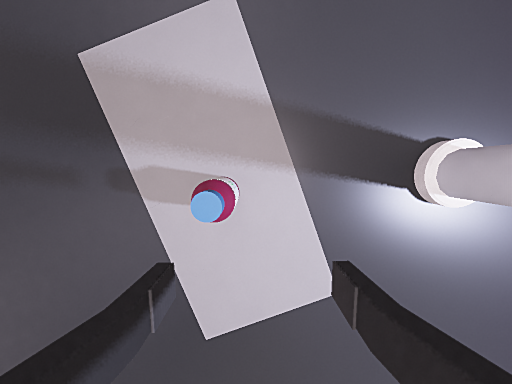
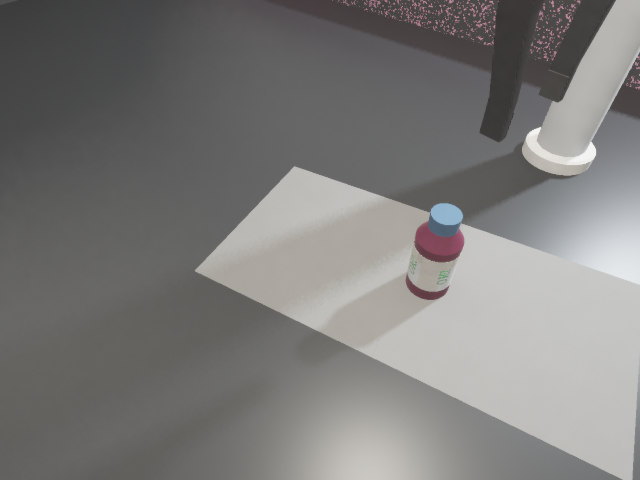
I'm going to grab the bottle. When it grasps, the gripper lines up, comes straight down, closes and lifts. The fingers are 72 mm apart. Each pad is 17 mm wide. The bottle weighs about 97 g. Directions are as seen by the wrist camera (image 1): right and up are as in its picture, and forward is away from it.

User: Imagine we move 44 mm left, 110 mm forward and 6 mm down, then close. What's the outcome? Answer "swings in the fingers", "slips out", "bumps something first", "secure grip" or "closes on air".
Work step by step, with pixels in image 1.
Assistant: Open fingertips: (175, 238) and (247, 237)
Their height above the table: 82 mm
Way in: clear.
Between the pads: nothing. They close 11 mm to the side of it.
Answer: closes on air

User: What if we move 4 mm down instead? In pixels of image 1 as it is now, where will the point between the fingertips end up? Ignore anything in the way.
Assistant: (253, 287)

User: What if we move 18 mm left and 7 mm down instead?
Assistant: (214, 293)

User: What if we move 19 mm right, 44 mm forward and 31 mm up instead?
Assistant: (282, 205)

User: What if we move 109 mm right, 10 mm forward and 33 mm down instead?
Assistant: (468, 336)

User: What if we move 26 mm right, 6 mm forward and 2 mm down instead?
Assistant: (306, 278)

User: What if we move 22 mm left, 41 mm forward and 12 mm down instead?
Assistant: (221, 269)

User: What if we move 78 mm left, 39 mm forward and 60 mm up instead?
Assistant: (136, 161)
